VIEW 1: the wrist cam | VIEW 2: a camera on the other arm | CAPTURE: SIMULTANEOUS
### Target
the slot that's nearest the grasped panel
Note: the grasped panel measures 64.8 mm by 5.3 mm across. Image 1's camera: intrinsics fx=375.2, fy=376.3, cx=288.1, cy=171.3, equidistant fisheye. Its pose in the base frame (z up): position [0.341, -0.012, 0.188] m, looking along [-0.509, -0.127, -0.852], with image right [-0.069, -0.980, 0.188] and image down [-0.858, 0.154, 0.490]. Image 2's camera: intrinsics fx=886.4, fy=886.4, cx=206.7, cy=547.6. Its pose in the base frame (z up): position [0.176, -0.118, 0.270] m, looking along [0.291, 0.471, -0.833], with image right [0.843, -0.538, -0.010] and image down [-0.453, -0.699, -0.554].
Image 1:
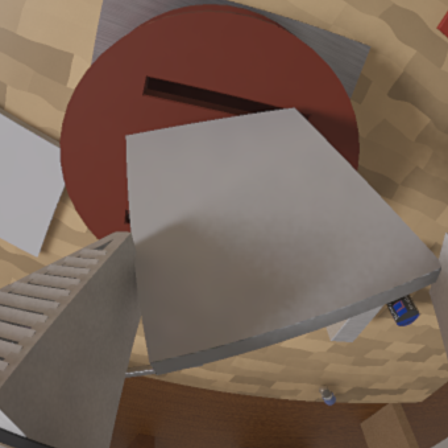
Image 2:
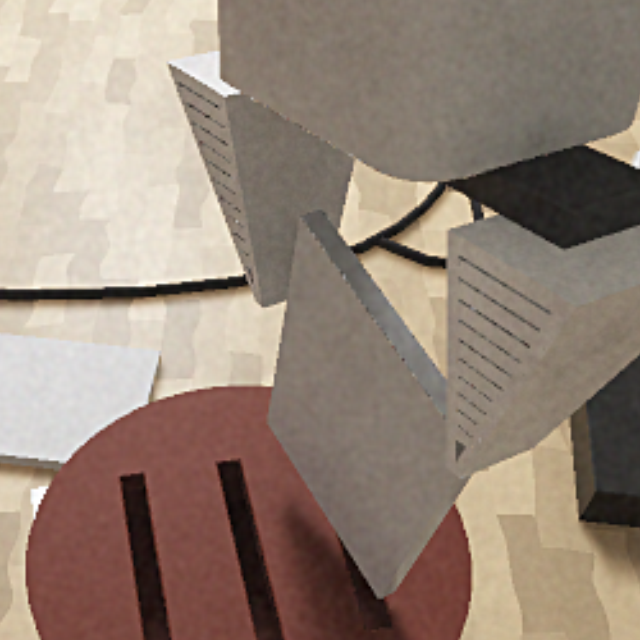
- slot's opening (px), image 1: [228, 104]
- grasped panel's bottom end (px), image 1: [213, 126]
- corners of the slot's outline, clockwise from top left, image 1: [147, 76], [310, 115], [304, 131], [143, 94]
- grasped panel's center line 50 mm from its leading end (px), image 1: [254, 207]
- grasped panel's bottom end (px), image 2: [328, 504]
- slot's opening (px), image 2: [349, 532]
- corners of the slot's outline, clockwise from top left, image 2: [312, 450], [334, 446], [393, 626], [367, 630]
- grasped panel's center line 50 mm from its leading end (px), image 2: [358, 419]
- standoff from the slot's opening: 10 mm
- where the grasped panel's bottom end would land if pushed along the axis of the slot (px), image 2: [325, 522]
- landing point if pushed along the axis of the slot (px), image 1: [213, 117]
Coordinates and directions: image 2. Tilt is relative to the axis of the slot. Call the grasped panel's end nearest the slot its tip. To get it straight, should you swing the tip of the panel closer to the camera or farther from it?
closer
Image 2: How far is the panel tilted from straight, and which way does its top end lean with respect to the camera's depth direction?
11 degrees, top end toward the camera
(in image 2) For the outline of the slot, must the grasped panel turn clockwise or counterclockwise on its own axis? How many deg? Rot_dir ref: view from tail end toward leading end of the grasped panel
clockwise, 18°
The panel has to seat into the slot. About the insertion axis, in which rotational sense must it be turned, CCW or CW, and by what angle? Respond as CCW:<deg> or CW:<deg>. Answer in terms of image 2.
CW:18
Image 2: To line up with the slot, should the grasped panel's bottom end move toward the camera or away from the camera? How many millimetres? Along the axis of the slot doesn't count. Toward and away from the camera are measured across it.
toward, 2 mm
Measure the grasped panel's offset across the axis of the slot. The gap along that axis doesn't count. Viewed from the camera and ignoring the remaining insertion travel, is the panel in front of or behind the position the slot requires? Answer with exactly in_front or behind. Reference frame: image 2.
behind
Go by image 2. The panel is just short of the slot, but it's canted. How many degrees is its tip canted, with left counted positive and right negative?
+4°
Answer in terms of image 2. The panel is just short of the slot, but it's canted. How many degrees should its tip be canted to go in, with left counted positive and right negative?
-4°
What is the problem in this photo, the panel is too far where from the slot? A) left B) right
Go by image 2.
A
